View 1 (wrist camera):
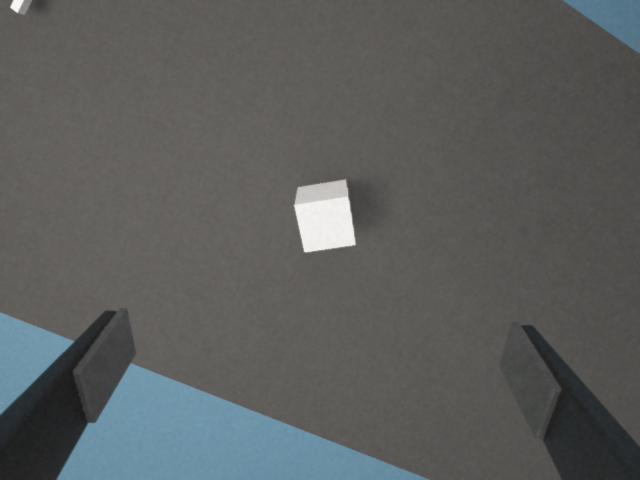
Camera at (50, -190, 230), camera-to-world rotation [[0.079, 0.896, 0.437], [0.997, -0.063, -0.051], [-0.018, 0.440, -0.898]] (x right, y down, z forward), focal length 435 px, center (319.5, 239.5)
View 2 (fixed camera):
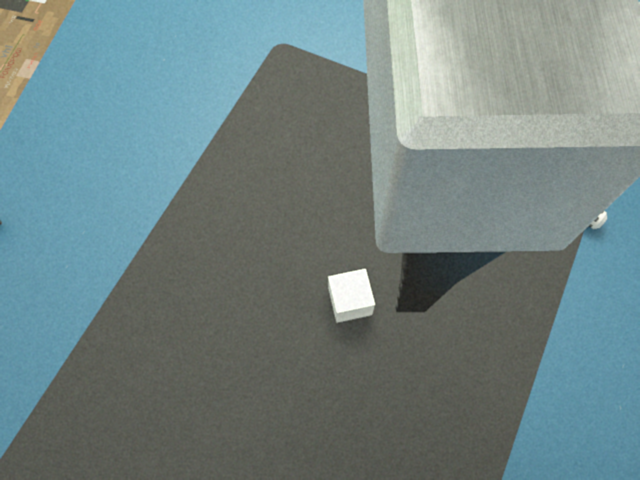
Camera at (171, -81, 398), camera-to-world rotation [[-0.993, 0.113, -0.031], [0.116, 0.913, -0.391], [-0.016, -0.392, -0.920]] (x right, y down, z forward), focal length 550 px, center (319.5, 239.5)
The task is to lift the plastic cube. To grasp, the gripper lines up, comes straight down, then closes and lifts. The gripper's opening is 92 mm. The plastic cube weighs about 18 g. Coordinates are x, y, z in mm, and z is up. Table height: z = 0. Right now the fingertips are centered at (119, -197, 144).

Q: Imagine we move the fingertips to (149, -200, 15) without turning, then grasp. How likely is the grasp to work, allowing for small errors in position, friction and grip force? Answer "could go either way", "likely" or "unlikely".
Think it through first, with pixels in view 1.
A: Open fingertips: (238, 227) and (407, 233)
Their height above the table: 15 mm
Way in: clear.
The fingers overlap it by 12 mm from their tips.
Width at the pads: 28 mm
Once gripped, the pads press on it about 5° from head-on.
Weight: about 18 g
Center of mass: (325, 215), 9 mm horizontally from the middle of where it's gripped
The pads can hold that.
Answer: likely
